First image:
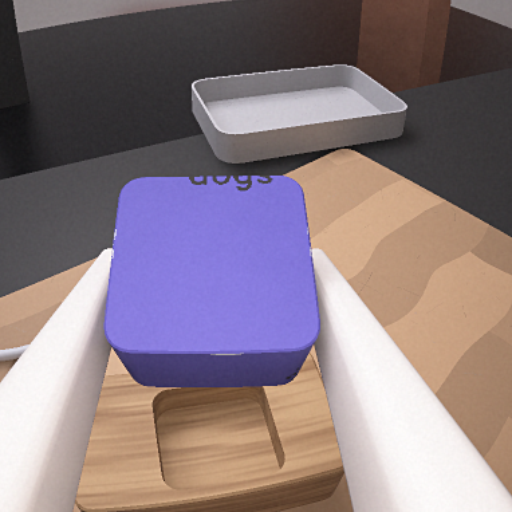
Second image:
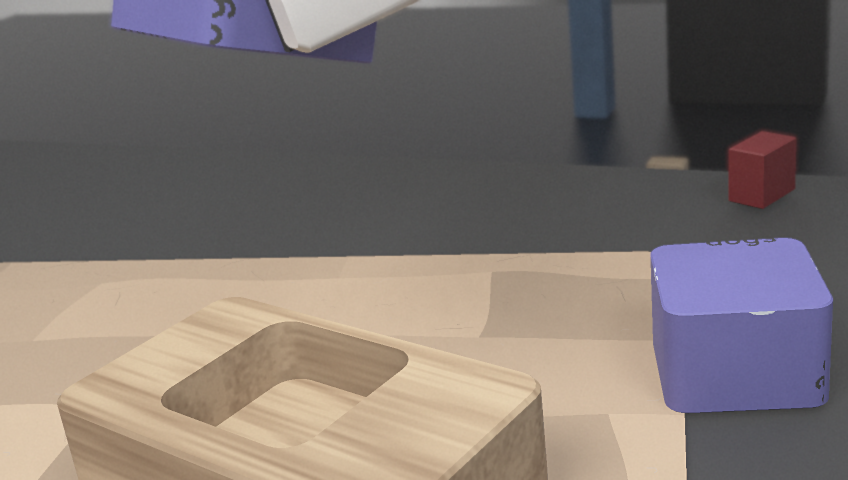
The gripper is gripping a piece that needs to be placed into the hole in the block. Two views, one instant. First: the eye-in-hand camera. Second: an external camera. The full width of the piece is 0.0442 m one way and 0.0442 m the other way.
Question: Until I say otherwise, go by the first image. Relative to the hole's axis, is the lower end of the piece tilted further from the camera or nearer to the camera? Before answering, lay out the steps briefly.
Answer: Lower end at (213, 309)
30 mm back along its center line: (211, 258)
If it were straight, that would be at (211, 224)
The difference has a component of 28.4 px nearer to the camera
At about 2.88 px/mm, that's 28.4 / 2.88 = 9.9 mm
Its upper end leans asin(9.9 / 30) = 19° that way, so its lower end points further from the camera
Answer: Further
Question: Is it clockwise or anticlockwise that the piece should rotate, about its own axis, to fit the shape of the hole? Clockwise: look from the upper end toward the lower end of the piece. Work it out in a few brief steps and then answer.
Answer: Across its lower end, its midline runs from (134, 309) to (293, 307)
Matched to the hole, that would run from (135, 322) to (290, 294)
So it's rolled about 11° clockwise
Answer: Anticlockwise
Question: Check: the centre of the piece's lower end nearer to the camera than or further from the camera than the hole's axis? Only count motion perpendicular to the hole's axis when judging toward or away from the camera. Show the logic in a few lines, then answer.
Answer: The first image: lower end at (213, 309), hole at (215, 431)
The second image: lower end at (241, 45), hole at (285, 378)
Let g be the gap along the axis, d the offset away from the first image's camera, and s the offset to the right in the first image
s ≈ 0.6 mm
In the first image it looks 33.2 mm out along the axis: 0.45 g + 0.89 d = 33.2
In the second image it looks 73.0 mm out along the axis: 0.87 g - 0.27 d + 0.41 s = 73.0
Solving: g = 82.3 mm, d = -4.3 mm
Answer: Nearer
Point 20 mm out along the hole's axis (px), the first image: (215, 407)
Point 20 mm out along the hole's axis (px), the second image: (272, 306)
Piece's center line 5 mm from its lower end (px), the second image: (244, 22)
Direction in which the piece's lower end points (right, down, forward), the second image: [-0.13, 0.97, 0.18]
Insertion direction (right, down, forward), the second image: [0.11, 0.91, 0.40]
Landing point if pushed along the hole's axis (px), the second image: (299, 369)
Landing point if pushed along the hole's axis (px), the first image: (217, 441)
